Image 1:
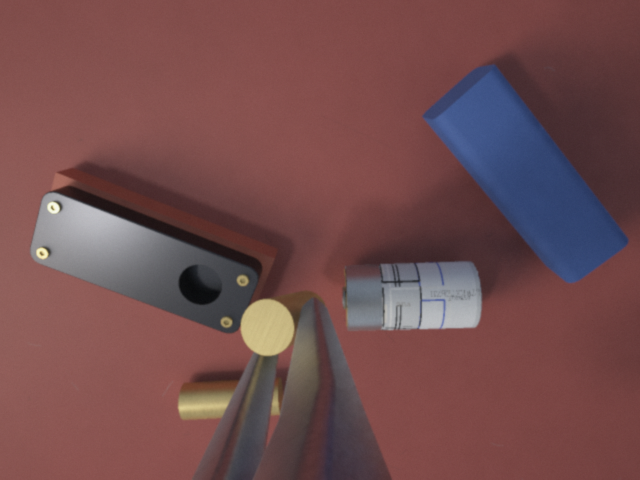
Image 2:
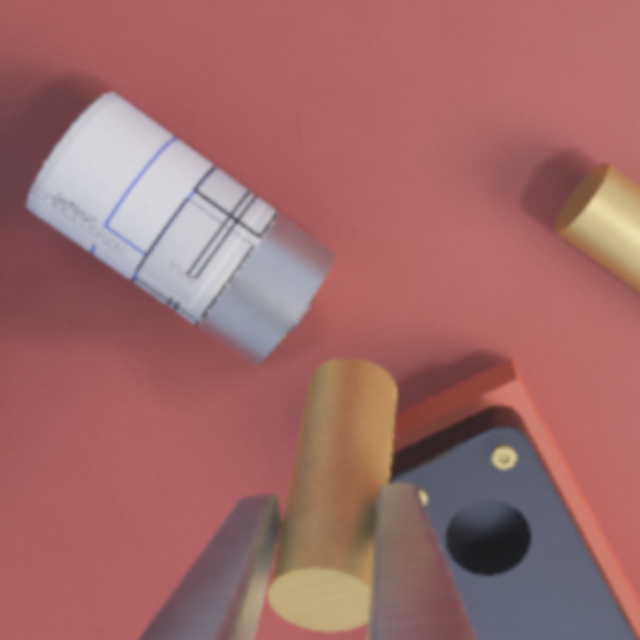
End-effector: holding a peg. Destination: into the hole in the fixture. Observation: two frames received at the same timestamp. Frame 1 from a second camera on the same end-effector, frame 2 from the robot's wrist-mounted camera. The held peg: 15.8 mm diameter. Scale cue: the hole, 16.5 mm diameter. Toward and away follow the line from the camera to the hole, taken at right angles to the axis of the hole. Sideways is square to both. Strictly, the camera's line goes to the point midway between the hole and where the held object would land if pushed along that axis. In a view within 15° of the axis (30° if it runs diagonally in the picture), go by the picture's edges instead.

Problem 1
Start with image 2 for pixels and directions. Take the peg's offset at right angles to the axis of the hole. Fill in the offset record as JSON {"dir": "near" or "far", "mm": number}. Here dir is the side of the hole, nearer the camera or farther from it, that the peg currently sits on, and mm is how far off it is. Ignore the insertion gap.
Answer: {"dir": "near", "mm": 32.9}

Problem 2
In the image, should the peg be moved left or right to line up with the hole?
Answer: Right

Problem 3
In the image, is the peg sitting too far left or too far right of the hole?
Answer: Left

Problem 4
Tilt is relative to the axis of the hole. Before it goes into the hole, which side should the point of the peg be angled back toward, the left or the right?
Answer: It should be angled back toward the left.

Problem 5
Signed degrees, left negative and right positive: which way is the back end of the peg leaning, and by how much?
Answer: -3.9°

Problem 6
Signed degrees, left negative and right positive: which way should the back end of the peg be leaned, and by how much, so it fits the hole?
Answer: +3.9°

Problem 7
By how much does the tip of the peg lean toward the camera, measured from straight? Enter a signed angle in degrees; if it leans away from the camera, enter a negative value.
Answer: 22.9°

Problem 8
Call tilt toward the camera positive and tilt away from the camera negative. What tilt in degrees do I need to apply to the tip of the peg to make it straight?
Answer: -22.9°

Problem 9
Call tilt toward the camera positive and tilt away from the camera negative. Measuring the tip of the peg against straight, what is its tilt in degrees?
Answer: +22.9°
